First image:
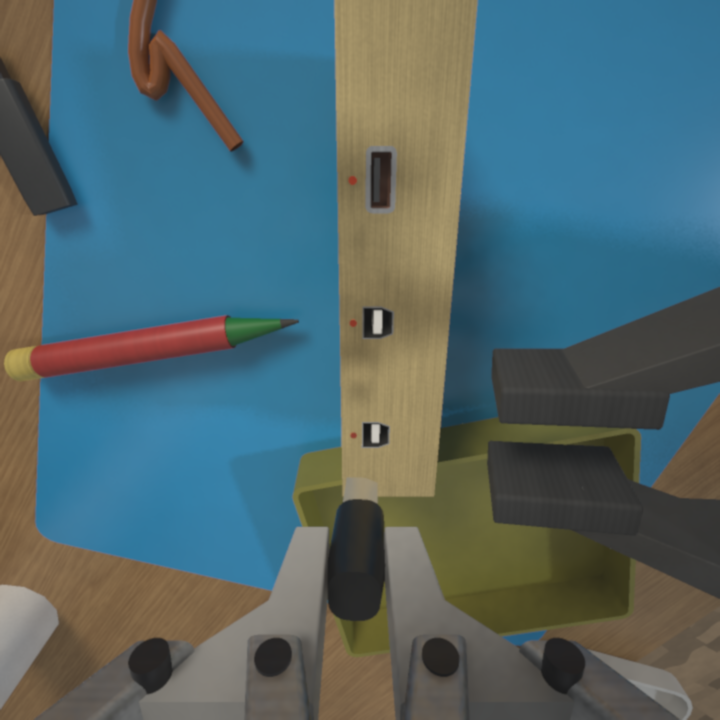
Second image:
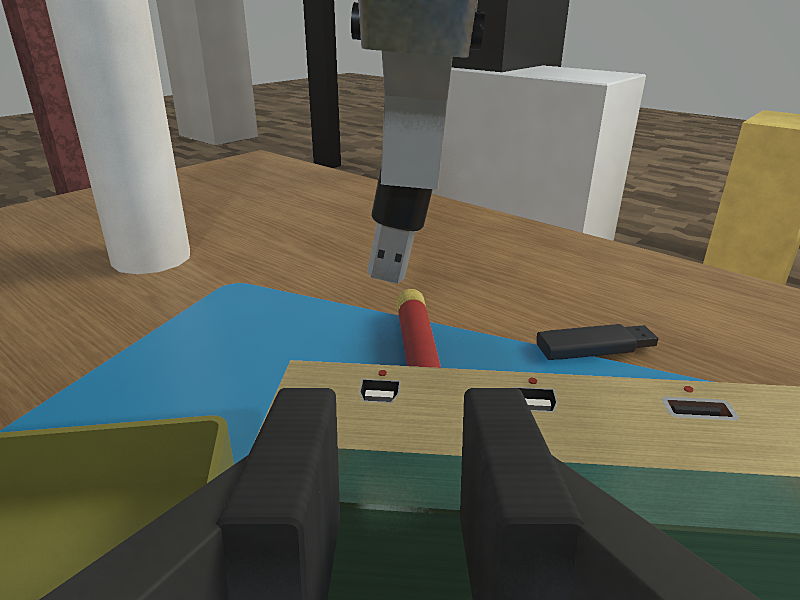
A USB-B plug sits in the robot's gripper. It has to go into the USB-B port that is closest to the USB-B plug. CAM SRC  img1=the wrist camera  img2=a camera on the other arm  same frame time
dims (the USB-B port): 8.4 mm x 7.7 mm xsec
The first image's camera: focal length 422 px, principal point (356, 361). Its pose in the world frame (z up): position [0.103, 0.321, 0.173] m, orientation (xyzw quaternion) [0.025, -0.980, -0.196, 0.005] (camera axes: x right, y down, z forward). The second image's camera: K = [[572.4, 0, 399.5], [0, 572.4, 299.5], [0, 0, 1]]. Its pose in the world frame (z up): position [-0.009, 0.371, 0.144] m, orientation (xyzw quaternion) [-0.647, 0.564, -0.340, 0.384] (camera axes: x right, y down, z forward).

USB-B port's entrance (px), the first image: (375, 435)
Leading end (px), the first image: (362, 492)
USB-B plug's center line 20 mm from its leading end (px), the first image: (358, 544)
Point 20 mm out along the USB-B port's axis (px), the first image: (378, 477)
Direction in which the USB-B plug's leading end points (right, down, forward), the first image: [0.05, -0.19, 0.98]
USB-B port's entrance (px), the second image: (379, 390)
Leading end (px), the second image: (385, 274)
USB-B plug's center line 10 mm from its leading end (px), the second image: (395, 230)
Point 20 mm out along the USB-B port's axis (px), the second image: (378, 314)
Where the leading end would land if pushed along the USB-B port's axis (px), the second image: (386, 379)
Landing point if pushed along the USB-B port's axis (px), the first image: (361, 431)
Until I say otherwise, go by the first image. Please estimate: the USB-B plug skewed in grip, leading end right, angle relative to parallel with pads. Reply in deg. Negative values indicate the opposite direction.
2.9
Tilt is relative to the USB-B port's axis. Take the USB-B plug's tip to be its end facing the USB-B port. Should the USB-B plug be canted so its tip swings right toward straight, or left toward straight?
Left
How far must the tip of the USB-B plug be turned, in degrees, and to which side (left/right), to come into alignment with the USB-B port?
2.3 degrees, left
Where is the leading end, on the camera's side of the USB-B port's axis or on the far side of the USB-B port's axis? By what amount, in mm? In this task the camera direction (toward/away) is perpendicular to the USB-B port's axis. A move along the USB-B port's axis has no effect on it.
1 mm to the camera's side
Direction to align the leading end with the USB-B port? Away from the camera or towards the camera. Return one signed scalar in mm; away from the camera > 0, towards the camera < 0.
1
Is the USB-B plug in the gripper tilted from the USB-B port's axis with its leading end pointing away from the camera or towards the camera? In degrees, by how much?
11.5° away
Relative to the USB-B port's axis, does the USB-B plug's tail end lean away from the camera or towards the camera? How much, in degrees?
11.5° towards
